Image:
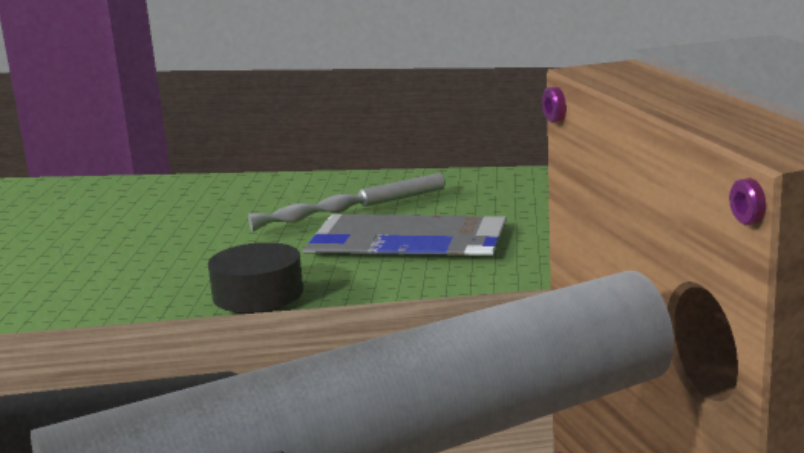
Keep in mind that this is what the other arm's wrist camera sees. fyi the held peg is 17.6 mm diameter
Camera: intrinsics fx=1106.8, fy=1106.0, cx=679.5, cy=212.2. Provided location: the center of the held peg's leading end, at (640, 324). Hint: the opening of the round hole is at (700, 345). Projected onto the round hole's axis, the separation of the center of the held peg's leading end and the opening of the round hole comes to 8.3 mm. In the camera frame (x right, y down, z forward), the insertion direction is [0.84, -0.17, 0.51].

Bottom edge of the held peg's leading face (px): (656, 378)
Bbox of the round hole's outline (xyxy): [669, 287, 734, 402]
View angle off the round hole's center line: 60°
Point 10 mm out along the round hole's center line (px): (646, 360)
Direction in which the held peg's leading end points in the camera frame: [0.80, -0.19, 0.58]
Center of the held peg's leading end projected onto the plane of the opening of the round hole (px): (684, 313)

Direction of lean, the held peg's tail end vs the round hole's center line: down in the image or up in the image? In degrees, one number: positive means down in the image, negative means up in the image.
2

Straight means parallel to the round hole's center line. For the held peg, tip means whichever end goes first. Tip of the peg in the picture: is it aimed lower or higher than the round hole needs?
higher

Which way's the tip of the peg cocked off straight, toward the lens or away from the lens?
Away

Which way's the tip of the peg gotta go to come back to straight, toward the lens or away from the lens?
Toward

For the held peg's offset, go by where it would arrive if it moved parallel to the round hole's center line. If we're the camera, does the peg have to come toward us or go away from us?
toward us

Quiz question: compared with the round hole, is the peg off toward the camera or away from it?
Away from it
